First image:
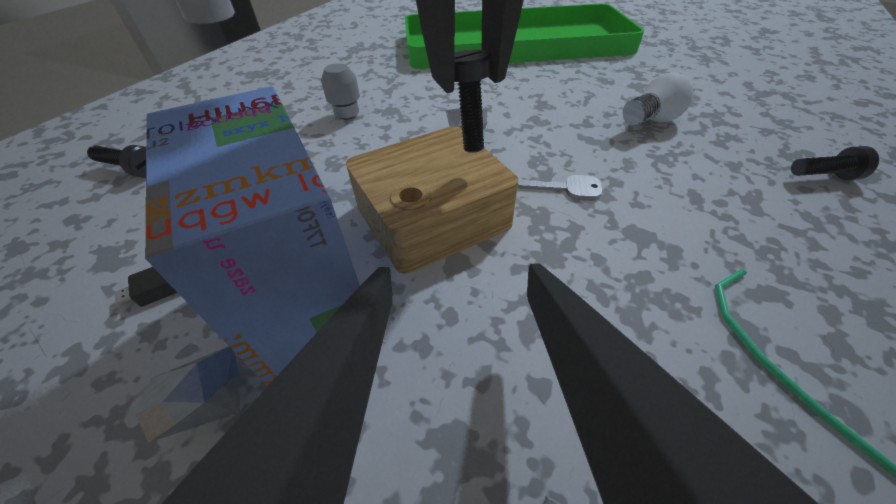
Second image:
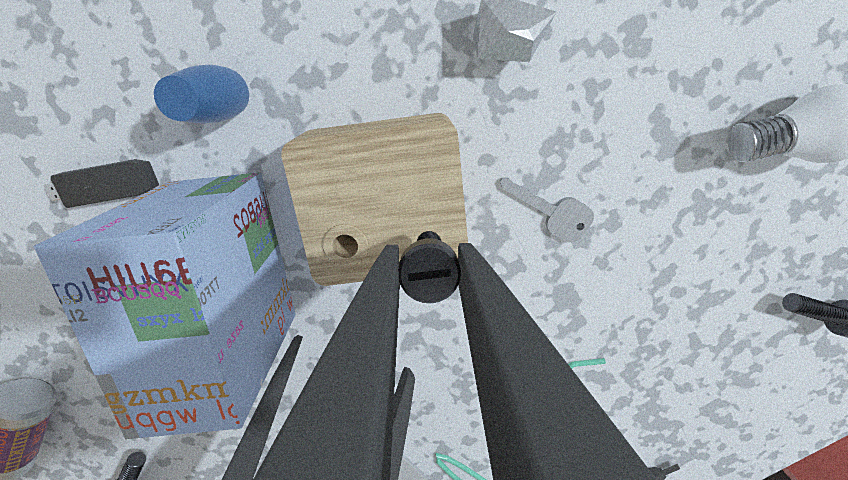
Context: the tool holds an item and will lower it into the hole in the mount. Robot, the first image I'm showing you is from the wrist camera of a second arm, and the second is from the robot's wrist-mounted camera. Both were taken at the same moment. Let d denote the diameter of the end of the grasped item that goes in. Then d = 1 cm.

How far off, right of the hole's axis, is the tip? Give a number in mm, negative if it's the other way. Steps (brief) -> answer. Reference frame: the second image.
Tip at x=428, y=242, hole at x=345, y=246
Gap along the axis ≈ 11.7 mm
Pushed straight in, it lands at x=428, y=232
Its miss has a component of 79.5 px right
Scale that way ≈ 2.43 px/mm
Offset = 79.5 / 2.43 = 32.7 mm
=> 32.7
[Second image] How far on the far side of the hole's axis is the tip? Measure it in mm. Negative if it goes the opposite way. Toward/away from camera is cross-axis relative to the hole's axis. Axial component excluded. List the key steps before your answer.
The second image: tip at x=428, y=242, hole at x=345, y=246
The first image: tip at x=473, y=148, hole at x=410, y=194
Let g be the gap along the axis, d the offset away from the second image's camera, and s the offset to the right in the second image
s ≈ 32.8 mm
In the second image it looks -12.4 mm out along the axis: 0.41 g + 0.89 d - 0.2 s = -12.4
In the first image it looks 17.9 mm out along the axis: 0.79 g - 0.62 d + 0.04 s = 17.9
Solving: g = 11.6 mm, d = -11.9 mm
=> -11.9
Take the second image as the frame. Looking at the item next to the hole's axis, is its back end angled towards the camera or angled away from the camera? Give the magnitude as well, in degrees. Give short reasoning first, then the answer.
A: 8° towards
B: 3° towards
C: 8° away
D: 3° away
Tip at x=428, y=242
30 mm back along its center line: x=429, y=265
If it were straight, that would be at x=432, y=278
The difference has a component of 11.3 px towards the camera
At about 2.82 px/mm, that's 11.3 / 2.82 = 4.0 mm
Its back end leans asin(4.0 / 30) = 8° that way, so its tip points away from the camera
=> A
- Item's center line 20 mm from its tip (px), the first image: x=470, y=104
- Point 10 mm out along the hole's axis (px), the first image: x=408, y=176
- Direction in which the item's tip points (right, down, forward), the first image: [0.10, 0.74, 0.67]
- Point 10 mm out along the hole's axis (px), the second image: x=341, y=256
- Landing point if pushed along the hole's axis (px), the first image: x=473, y=169
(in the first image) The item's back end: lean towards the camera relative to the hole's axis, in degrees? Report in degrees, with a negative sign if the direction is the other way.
-7
